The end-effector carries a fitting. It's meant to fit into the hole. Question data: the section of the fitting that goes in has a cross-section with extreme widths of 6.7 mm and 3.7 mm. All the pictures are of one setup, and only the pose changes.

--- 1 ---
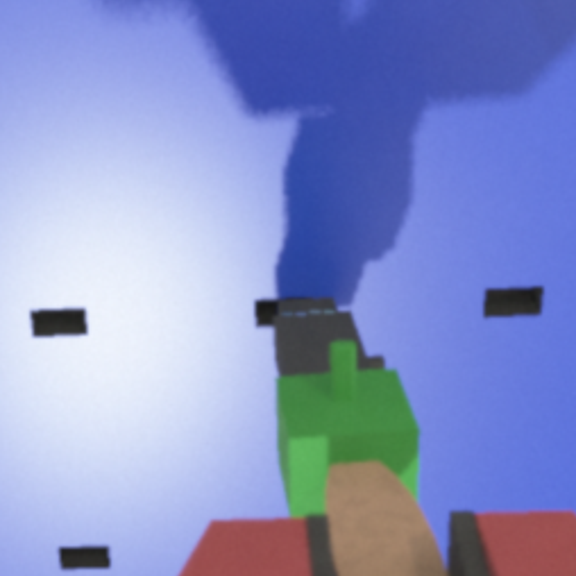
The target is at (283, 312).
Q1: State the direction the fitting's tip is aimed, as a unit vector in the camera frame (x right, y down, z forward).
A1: [-0.02, -0.48, 0.88]

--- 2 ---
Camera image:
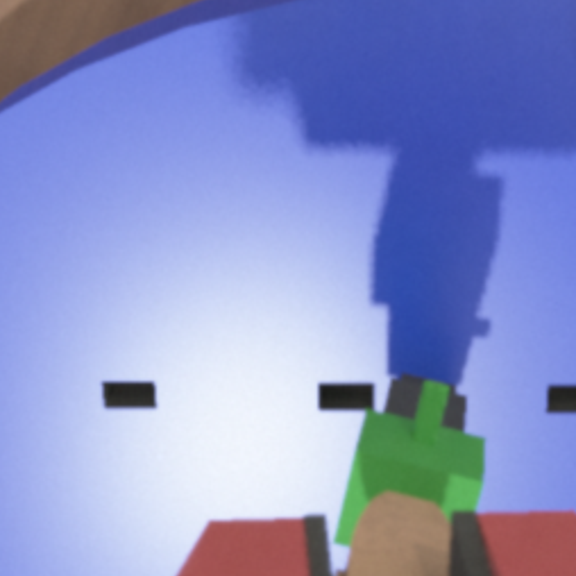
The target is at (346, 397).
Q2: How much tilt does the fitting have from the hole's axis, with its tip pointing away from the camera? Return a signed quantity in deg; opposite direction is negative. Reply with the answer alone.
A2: +6
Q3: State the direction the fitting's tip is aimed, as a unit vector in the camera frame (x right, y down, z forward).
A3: [0.26, -0.30, 0.92]

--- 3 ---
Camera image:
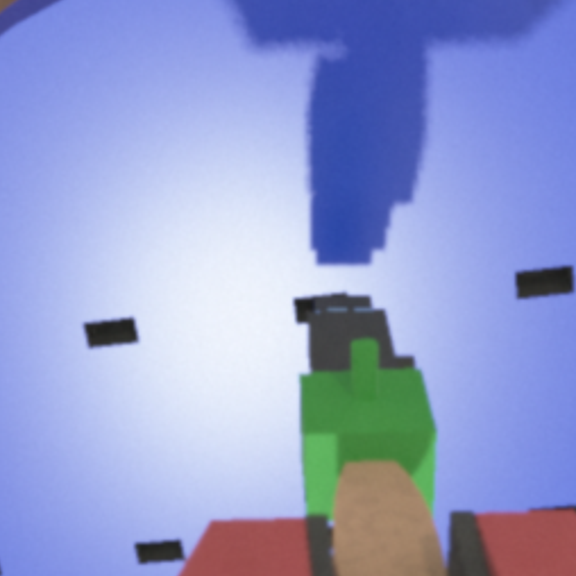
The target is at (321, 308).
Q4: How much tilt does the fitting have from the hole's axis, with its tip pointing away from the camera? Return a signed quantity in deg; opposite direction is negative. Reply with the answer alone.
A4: 0
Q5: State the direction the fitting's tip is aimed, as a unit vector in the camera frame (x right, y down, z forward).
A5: [0.06, -0.49, 0.87]
